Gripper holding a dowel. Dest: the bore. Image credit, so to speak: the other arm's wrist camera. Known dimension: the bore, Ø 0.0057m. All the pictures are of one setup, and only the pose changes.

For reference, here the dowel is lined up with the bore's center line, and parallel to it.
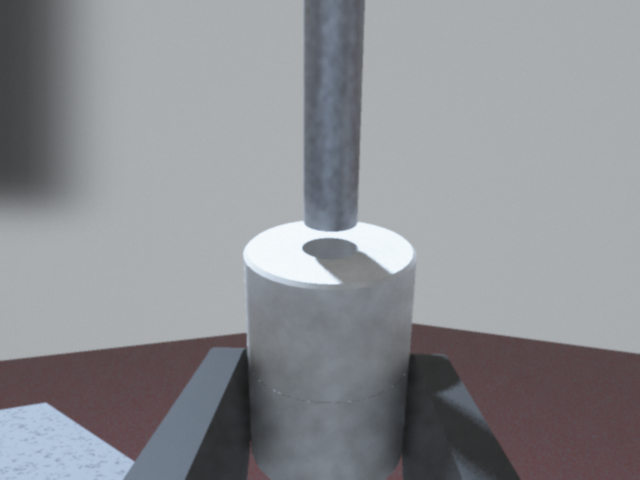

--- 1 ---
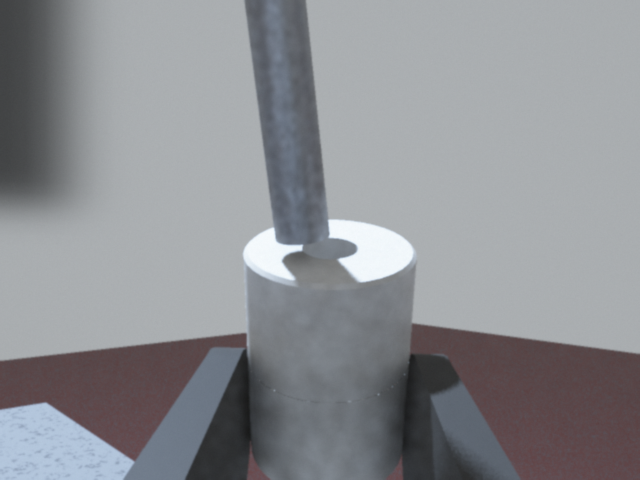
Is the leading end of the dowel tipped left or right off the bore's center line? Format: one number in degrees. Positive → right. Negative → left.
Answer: +6

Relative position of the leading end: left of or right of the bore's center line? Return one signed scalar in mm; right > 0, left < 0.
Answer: -2.7
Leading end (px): (302, 236)

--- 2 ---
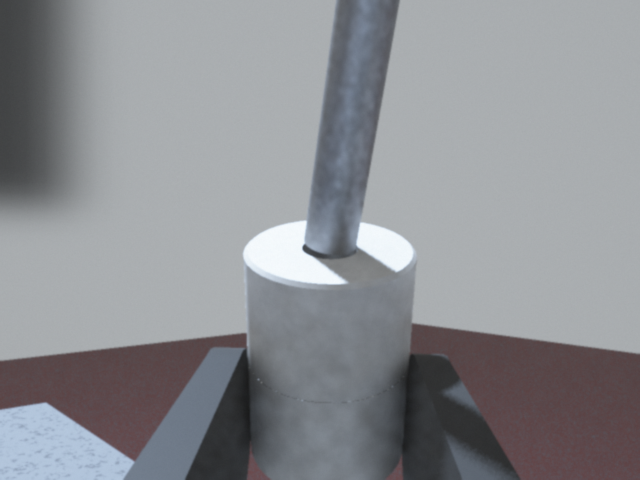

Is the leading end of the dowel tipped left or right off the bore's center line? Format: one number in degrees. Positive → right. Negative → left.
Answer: -7

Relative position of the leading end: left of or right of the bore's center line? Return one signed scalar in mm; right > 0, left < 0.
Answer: 0.0
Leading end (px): (330, 242)

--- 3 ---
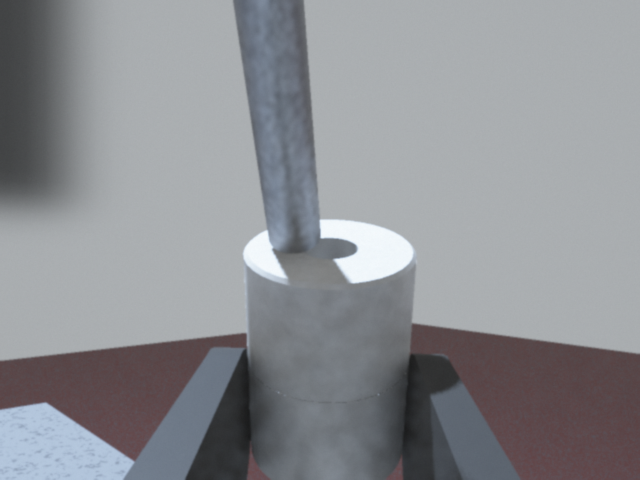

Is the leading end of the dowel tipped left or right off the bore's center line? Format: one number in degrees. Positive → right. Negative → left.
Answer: +4

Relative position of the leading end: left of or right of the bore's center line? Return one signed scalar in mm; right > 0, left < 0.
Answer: -3.6
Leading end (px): (294, 235)

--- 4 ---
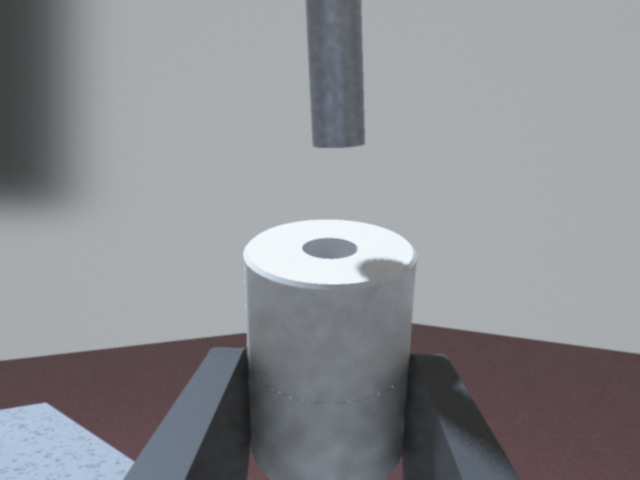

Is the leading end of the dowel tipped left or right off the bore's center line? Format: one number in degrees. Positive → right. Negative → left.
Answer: +3

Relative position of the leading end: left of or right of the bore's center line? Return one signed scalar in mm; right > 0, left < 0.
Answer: +0.7
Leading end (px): (338, 144)
